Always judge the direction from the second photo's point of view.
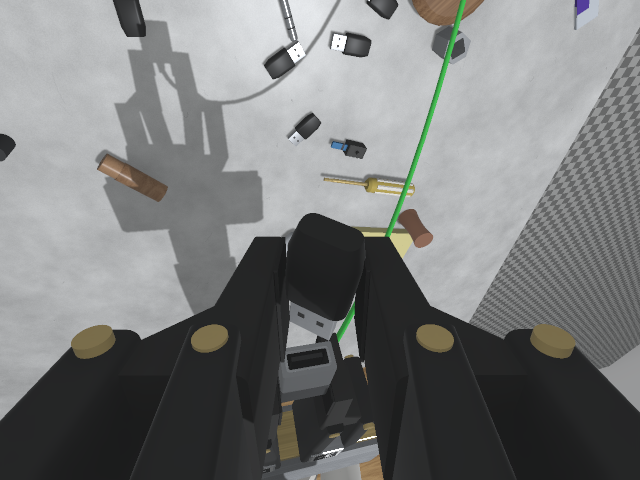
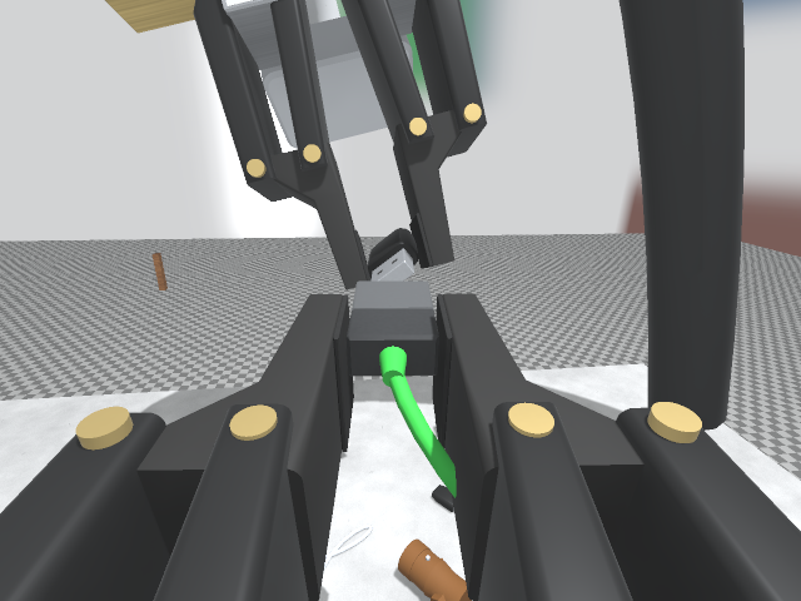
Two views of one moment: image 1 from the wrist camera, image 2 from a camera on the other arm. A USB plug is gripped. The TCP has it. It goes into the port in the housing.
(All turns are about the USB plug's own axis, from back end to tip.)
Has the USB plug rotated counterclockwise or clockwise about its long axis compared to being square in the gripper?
counterclockwise
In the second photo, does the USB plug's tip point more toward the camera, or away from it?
toward
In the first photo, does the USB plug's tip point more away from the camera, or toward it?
away
